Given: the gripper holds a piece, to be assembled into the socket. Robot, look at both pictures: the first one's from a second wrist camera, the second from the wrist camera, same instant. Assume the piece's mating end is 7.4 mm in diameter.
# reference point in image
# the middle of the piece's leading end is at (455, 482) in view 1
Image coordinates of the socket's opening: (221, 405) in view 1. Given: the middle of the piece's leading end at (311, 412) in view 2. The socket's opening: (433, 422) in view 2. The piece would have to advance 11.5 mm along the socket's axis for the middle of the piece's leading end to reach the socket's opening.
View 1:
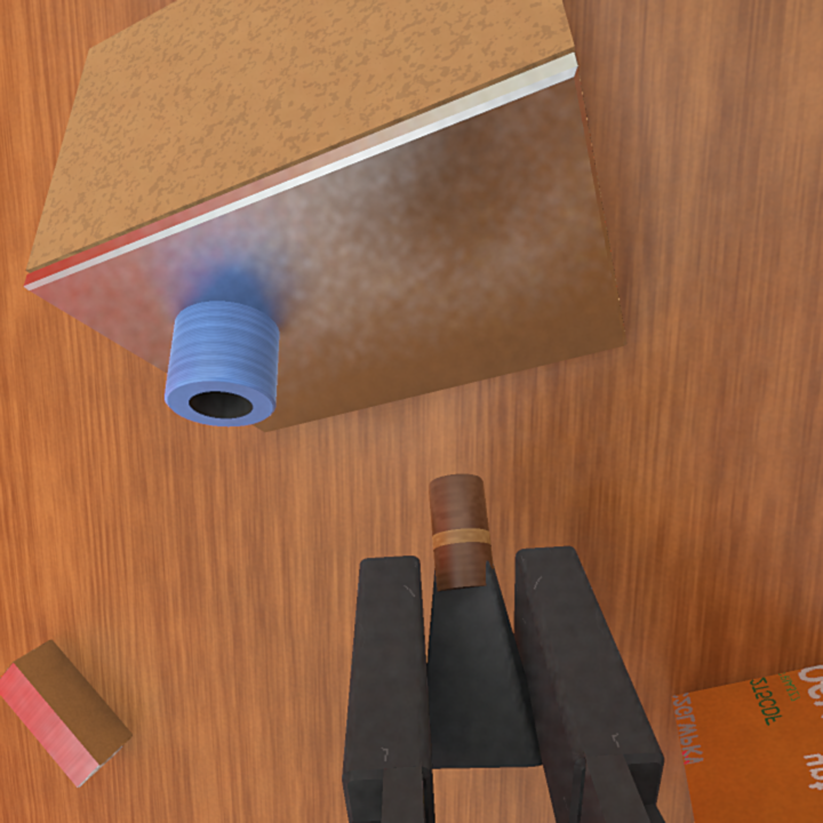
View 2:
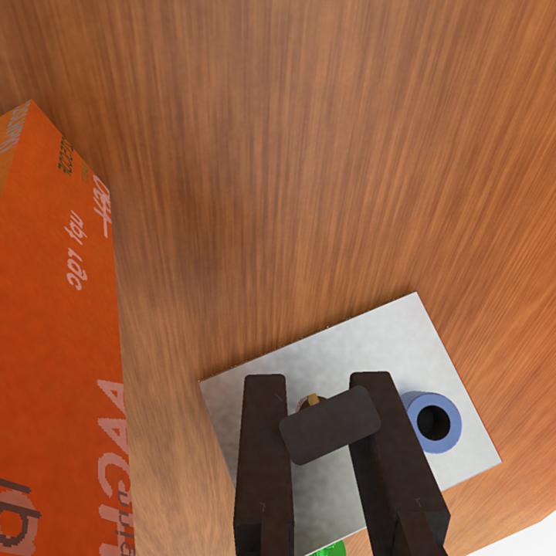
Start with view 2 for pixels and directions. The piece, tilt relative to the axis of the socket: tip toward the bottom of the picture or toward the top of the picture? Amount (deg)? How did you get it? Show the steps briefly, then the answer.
Tip at (311, 412)
30 mm back along its center line: (328, 423)
If it were straight, that would be at (330, 429)
The difference has a component of 6.2 px toward the top of the picture
At about 7.11 px/mm, that's 6.2 / 7.11 = 0.9 mm
Its tail end leans asin(0.9 / 30) = 2° that way, so its tip points toward the bottom of the picture
Final answer: 2° down

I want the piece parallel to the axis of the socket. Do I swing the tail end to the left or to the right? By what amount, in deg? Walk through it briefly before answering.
Tip at (311, 412)
30 mm back along its center line: (328, 423)
If it were straight, that would be at (330, 429)
The difference has a component of 2.1 px to the left
At about 6.71 px/mm, that's 2.1 / 6.71 = 0.3 mm
Its tail end leans asin(0.3 / 30) = 1° that way, so its tip points to the right
Final answer: 1° right

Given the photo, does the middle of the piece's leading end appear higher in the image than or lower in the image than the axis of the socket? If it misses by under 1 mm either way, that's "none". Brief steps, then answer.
Tip at (311, 412), socket at (433, 422)
Gap along the axis ≈ 11.5 mm
Pushed straight in, it lands at (307, 408)
Its miss has a component of 14.4 px toward the top of the picture
Scale that way ≈ 4.26 px/mm
Offset = 14.4 / 4.26 = 3.4 mm
Final answer: Higher
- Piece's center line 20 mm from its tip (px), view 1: (471, 642)
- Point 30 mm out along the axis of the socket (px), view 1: (198, 641)
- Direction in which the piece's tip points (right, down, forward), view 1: [-0.06, -0.91, 0.41]
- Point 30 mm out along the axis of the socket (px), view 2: (499, 441)
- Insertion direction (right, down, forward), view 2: [-0.01, 0.24, 0.97]
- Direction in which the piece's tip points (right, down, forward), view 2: [0.00, 0.27, 0.96]
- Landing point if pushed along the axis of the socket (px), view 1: (448, 405)

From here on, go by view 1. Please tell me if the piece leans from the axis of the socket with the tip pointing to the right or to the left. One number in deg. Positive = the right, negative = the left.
-1
